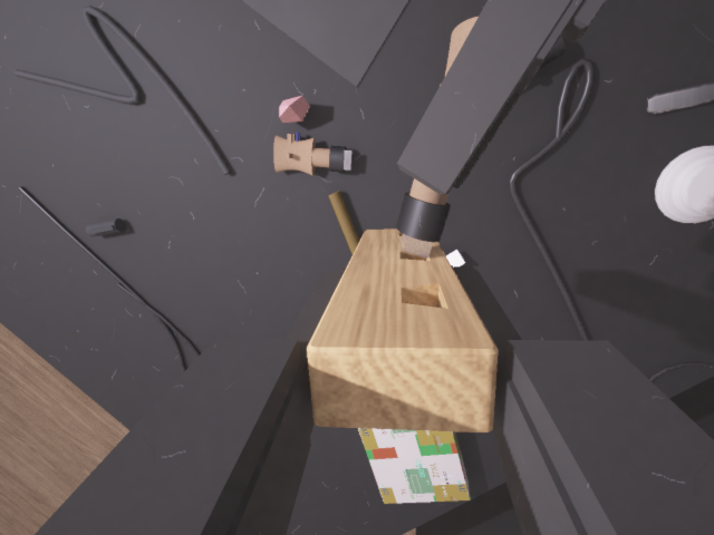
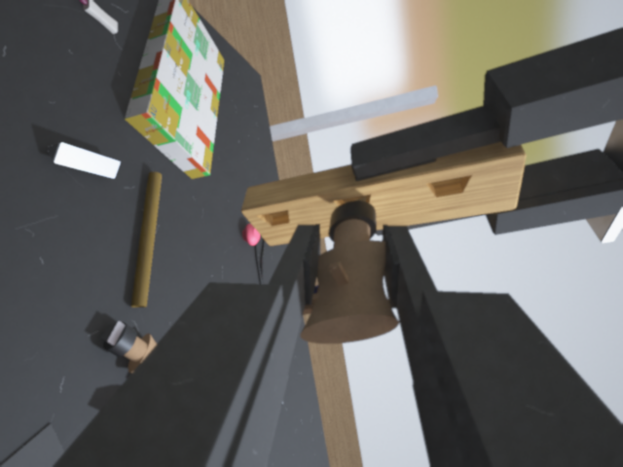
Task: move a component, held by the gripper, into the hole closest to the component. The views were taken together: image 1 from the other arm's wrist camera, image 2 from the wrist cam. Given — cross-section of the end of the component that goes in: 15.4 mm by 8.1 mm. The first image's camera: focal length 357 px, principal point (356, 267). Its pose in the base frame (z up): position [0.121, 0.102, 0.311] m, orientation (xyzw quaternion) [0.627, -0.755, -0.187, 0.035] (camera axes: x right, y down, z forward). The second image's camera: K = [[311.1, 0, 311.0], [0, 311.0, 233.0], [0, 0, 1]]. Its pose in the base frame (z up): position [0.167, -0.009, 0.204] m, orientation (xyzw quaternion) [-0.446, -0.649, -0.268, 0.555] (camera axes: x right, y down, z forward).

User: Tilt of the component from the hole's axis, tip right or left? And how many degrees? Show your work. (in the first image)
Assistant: Tip at (412, 249)
10 mm back along its center line: (420, 222)
If it were straight, that would be at (412, 220)
The difference has a component of 8.1 px right
At about 2.97 px/mm, that's 8.1 / 2.97 = 2.7 mm
Its rear end leans asin(2.7 / 10) = 16° that way, so its tip points left
Answer: left, 16°
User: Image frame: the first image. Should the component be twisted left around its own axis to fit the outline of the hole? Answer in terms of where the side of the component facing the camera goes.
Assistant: yes
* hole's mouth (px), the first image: (414, 254)
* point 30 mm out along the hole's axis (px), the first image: (413, 165)
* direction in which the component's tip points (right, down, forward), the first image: [-0.22, 0.92, 0.34]
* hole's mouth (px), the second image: (354, 204)
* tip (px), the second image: (353, 208)
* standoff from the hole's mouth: 1.8 mm
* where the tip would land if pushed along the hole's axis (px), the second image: (353, 205)
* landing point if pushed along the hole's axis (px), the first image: (412, 254)
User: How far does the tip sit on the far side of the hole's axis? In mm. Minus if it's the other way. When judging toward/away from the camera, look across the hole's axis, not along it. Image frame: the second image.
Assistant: +0.6
